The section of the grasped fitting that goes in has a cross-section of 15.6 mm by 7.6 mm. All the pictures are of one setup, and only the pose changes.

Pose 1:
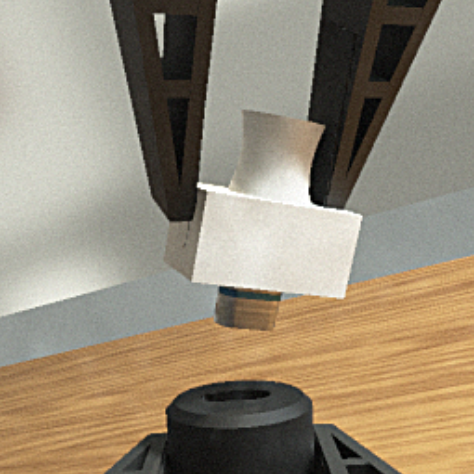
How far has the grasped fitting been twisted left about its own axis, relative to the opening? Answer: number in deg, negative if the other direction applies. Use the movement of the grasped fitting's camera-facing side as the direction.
-21.4
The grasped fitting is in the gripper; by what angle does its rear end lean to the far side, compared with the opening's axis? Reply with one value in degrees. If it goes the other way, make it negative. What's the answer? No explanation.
-3.6
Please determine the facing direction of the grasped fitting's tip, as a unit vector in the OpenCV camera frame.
[-0.18, 0.96, 0.21]

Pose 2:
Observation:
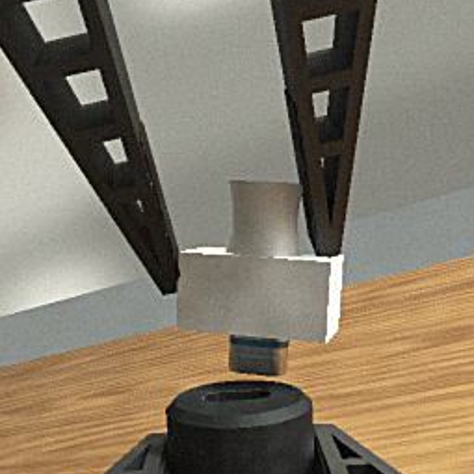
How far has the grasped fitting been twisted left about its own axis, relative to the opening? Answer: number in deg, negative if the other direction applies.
+15.6
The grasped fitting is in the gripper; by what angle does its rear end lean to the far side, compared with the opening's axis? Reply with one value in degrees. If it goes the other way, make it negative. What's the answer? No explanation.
+0.5
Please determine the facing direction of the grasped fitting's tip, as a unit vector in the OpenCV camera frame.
[-0.05, 0.99, 0.15]

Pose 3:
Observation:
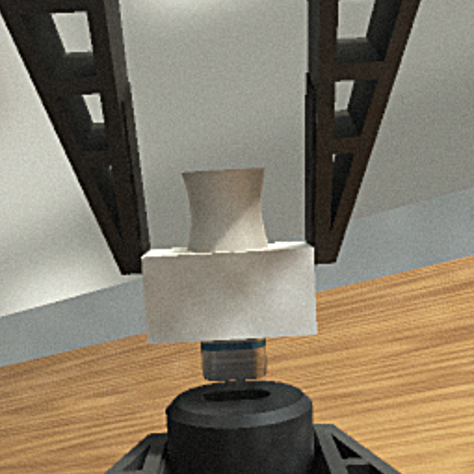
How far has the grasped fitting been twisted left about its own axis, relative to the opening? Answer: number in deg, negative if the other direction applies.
0.0
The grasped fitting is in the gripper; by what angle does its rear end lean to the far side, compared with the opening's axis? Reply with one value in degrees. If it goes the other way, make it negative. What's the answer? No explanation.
0.0
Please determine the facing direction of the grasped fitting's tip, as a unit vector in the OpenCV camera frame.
[0.05, 0.99, 0.16]

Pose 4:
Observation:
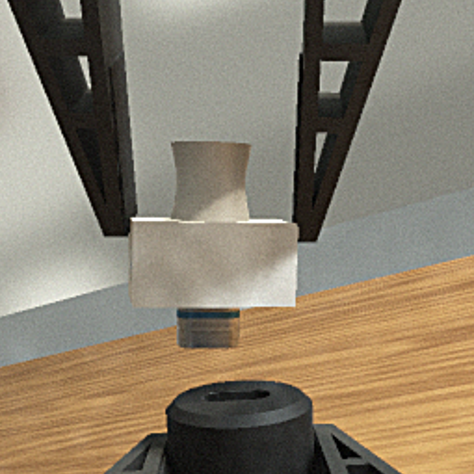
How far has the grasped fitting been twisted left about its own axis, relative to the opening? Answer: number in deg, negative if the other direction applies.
-10.5
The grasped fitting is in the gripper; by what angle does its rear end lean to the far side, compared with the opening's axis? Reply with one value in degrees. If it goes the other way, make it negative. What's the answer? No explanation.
-0.4
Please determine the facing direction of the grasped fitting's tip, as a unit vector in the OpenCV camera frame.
[-0.02, 0.99, 0.16]

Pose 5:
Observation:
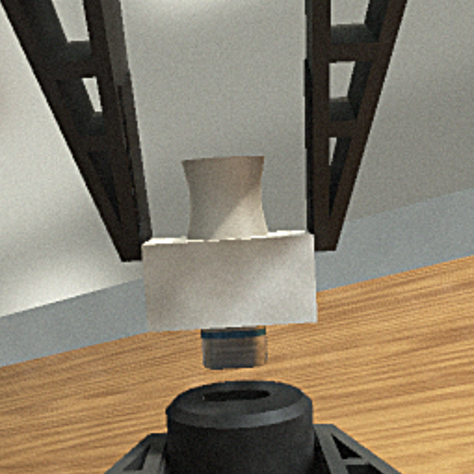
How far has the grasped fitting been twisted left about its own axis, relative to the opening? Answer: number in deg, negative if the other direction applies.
0.0
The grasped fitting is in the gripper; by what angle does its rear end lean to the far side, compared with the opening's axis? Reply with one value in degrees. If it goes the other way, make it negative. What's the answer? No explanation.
+0.2
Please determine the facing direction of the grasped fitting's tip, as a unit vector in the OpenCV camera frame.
[0.06, 0.99, 0.15]

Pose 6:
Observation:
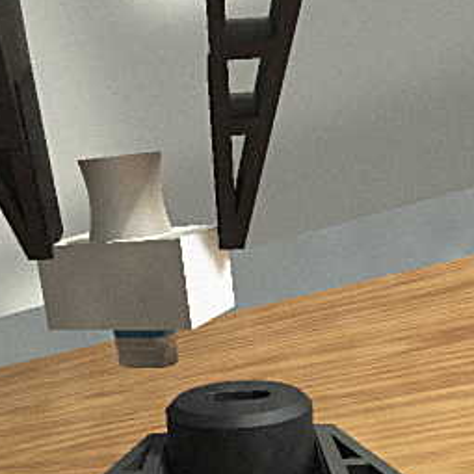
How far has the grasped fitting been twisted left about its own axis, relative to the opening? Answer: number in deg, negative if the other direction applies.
+24.7
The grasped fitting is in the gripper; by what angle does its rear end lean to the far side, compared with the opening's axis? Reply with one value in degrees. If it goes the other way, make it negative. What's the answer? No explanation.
-3.0
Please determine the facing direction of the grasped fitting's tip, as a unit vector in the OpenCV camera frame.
[0.11, 0.97, 0.21]

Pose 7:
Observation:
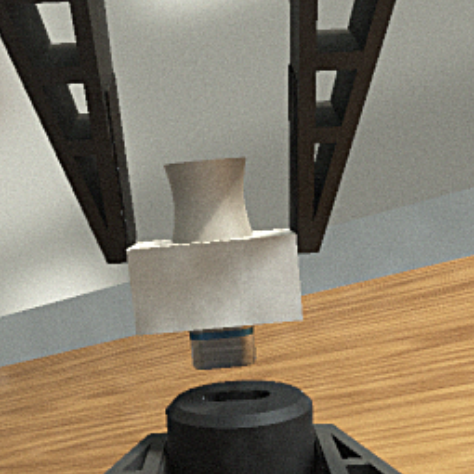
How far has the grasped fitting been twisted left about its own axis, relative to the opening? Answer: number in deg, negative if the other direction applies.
0.0
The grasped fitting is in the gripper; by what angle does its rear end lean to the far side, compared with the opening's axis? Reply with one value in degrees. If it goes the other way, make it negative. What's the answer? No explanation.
-0.5
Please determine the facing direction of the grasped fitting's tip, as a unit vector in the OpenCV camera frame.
[0.09, 0.98, 0.17]

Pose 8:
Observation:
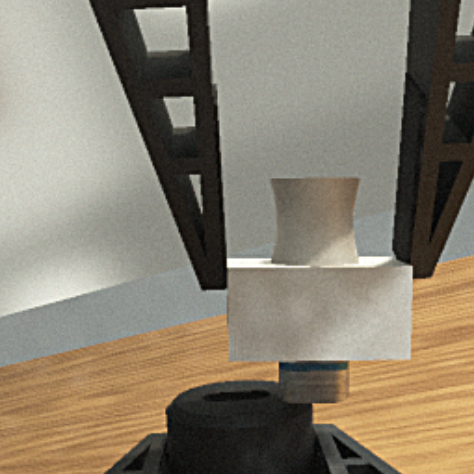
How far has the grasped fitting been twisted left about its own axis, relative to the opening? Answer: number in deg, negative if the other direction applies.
0.0
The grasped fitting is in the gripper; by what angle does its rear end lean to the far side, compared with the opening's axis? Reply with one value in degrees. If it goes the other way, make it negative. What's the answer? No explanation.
+0.1
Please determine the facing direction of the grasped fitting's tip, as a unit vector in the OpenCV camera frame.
[0.01, 0.99, 0.16]
